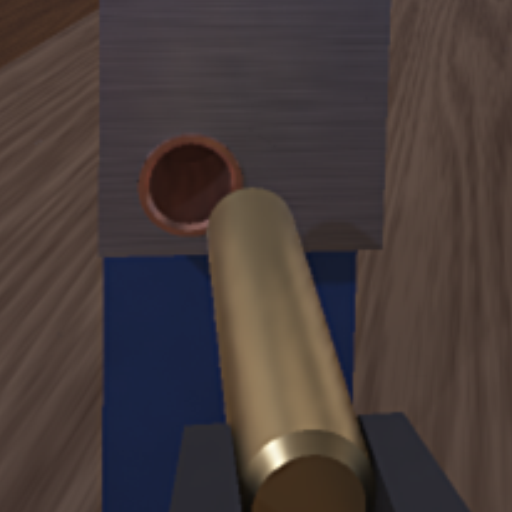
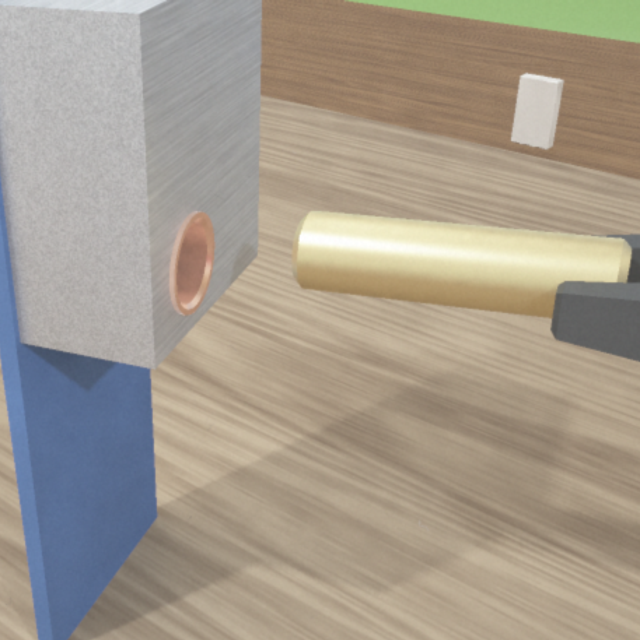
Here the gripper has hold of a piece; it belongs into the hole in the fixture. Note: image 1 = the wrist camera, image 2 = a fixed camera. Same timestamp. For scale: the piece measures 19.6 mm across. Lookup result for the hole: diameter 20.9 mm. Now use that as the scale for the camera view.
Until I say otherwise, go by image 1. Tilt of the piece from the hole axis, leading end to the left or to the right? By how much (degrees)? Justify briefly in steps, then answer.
Leading end at (249, 226)
50 mm back along its center line: (281, 379)
If it were straight, that would be at (273, 387)
The difference has a component of 8.4 px to the right
At about 6.04 px/mm, that's 8.4 / 6.04 = 1.4 mm
Its back end leans asin(1.4 / 50) = 2° that way, so its leading end points to the left
So: Left, 2°
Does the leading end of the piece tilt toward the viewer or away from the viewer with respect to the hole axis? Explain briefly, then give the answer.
Leading end at (249, 226)
50 mm back along its center line: (281, 379)
If it were straight, that would be at (273, 387)
The difference has a component of 7.6 px toward the viewer
At about 5.69 px/mm, that's 7.6 / 5.69 = 1.3 mm
Its back end leans asin(1.3 / 50) = 1° that way, so its leading end points away from the viewer
So: Away
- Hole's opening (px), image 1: (190, 186)
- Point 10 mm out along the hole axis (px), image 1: (191, 206)
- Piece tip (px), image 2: (300, 249)
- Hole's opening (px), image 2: (195, 264)
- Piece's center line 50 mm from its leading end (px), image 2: (506, 270)
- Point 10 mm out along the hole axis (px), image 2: (232, 269)
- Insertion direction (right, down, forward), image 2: [-0.91, -0.20, 0.37]
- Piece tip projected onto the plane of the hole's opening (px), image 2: (214, 236)
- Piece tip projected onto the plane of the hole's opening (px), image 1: (242, 176)
